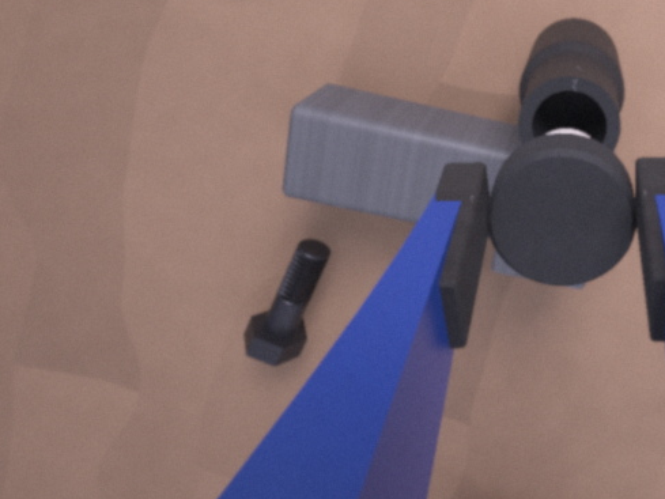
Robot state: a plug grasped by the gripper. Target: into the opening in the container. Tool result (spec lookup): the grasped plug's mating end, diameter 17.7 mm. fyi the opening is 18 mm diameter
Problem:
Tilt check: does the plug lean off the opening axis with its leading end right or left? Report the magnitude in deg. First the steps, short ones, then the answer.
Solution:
Leading end at (566, 164)
20 mm back along its center line: (562, 205)
If it were straight, that would be at (562, 205)
The difference has a component of 0.0 px left
At about 5.84 px/mm, that's 0.0 / 5.84 = 0.0 mm
Its back end leans asin(0.0 / 20) = 0° that way
=> 0°

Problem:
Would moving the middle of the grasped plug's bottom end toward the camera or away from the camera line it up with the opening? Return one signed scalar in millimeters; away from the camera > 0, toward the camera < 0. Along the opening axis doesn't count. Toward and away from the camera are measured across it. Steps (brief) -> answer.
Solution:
Leading end at (566, 164), opening at (569, 126)
Gap along the axis ≈ 28.4 mm
Pushed straight in, it lands at (569, 122)
Its miss has a component of 4.4 px toward the camera
Scale that way ≈ 3.99 px/mm
Offset = 4.4 / 3.99 = 1.1 mm
=> 1.1
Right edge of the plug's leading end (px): (603, 167)
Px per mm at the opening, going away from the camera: 4.0
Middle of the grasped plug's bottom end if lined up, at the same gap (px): (566, 169)
